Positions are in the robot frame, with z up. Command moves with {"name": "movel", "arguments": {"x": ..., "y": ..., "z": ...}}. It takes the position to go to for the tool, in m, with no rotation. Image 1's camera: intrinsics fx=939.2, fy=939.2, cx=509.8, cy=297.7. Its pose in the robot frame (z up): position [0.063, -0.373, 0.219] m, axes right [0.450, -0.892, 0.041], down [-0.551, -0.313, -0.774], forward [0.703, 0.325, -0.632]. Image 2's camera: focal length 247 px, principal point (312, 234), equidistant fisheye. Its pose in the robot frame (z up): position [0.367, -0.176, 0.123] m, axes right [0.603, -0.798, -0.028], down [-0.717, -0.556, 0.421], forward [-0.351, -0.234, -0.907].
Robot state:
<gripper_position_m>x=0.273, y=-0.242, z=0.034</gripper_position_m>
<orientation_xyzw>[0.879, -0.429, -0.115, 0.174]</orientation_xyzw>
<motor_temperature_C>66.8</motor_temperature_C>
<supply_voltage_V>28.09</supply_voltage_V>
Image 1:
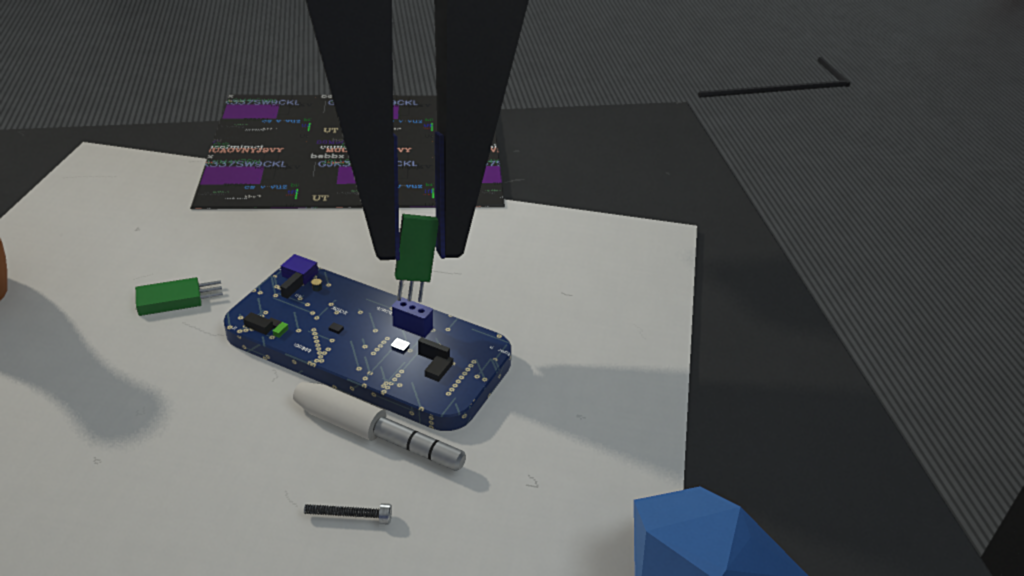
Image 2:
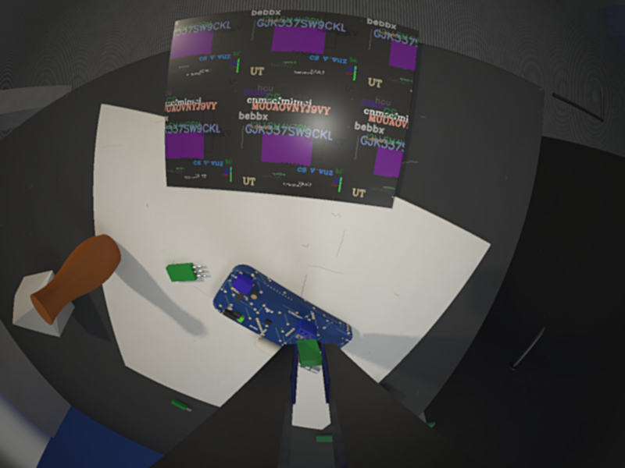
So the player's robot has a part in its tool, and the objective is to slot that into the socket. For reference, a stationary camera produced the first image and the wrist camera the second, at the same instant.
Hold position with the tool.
{"name": "movel", "arguments": {"x": 0.273, "y": -0.242, "z": 0.034}}

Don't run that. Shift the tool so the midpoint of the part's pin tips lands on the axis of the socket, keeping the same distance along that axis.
{"name": "movel", "arguments": {"x": 0.273, "y": -0.243, "z": 0.034}}
